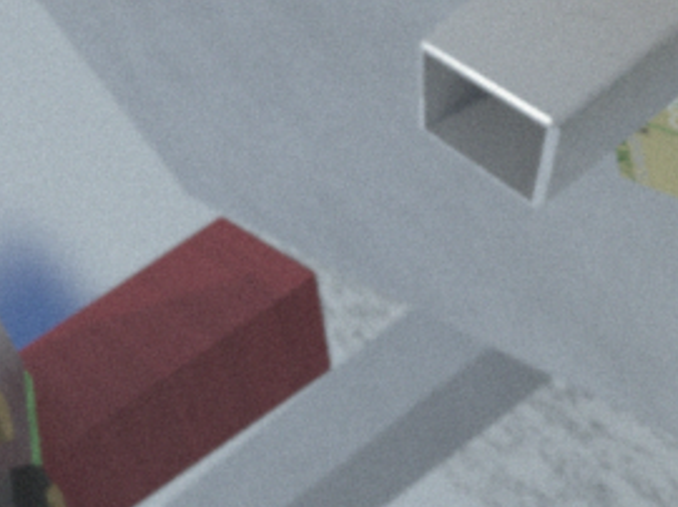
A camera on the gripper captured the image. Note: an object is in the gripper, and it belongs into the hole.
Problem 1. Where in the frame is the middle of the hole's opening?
(478, 128)
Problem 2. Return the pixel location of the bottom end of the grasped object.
(279, 289)
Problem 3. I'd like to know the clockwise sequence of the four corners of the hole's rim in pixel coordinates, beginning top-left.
(423, 50), (547, 128), (532, 202), (424, 128)
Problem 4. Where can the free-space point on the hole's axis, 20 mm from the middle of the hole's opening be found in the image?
(350, 234)
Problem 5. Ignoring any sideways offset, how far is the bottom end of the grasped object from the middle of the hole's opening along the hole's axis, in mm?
31.4 mm
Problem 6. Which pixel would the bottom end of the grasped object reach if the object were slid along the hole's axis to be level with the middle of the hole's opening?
(478, 124)
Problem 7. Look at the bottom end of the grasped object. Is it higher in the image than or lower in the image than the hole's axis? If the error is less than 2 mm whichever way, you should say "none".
none
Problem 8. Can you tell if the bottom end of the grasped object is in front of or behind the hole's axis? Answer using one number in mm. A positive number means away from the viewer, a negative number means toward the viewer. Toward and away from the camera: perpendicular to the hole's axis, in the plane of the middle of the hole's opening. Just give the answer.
-0.8
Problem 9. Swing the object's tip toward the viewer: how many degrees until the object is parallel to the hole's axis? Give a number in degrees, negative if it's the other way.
14
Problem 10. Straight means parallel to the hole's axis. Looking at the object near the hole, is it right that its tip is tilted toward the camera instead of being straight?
No
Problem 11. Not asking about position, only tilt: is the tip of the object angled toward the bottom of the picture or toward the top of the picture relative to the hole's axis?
Down
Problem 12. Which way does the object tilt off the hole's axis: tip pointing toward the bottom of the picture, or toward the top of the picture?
Down
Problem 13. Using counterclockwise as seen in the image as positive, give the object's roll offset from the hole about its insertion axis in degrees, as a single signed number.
17
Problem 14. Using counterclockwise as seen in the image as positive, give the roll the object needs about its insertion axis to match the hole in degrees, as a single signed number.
-17
